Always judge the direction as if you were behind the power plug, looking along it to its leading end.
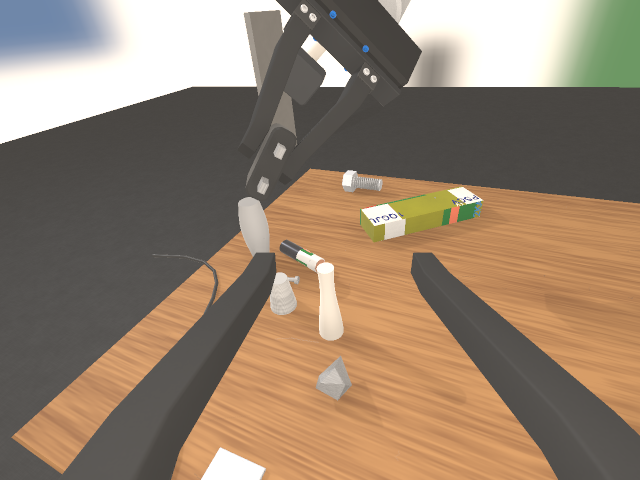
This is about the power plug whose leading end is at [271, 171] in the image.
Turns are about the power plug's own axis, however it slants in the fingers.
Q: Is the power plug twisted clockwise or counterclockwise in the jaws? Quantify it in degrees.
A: clockwise, 10°
